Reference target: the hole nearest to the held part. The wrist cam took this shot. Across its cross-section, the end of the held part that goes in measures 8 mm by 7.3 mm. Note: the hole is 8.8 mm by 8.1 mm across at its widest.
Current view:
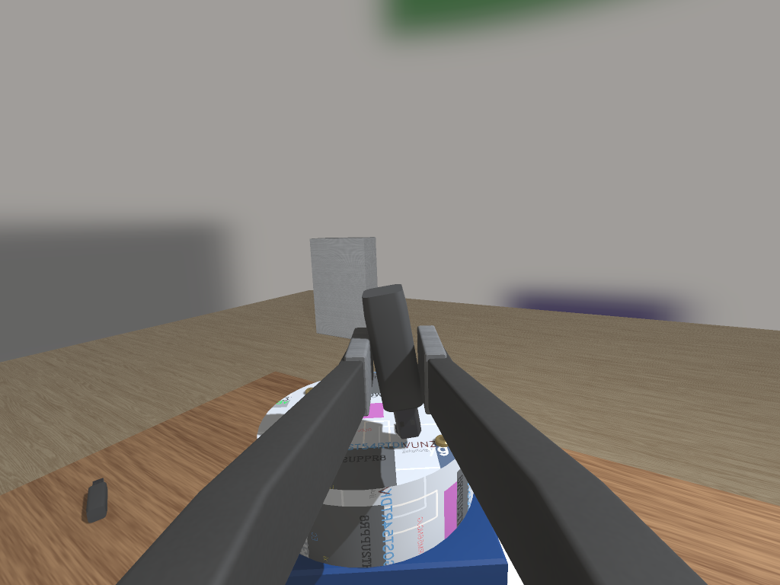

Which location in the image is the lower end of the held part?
(409, 431)
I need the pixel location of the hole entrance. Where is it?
(407, 430)
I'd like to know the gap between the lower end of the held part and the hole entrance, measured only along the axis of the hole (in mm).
5
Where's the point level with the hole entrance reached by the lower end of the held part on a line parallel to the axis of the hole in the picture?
(410, 445)
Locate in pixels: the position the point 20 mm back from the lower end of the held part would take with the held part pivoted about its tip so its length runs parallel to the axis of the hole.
(408, 375)
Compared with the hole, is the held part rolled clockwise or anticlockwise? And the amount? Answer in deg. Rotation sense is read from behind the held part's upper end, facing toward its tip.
2 degrees clockwise
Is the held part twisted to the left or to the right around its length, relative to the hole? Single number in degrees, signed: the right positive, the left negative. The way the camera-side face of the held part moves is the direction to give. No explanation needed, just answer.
-2
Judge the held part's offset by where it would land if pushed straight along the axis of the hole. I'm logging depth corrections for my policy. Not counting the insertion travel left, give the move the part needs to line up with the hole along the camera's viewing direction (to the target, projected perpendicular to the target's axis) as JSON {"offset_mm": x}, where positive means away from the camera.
{"offset_mm": 9}
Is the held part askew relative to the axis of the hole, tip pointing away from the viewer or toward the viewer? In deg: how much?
3 degrees away
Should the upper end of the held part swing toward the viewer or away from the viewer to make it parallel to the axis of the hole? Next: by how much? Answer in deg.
3 degrees away
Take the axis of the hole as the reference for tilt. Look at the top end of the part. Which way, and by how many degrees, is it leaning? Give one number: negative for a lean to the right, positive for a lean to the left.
+8°
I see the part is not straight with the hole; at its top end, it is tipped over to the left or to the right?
It is tipped to the left.
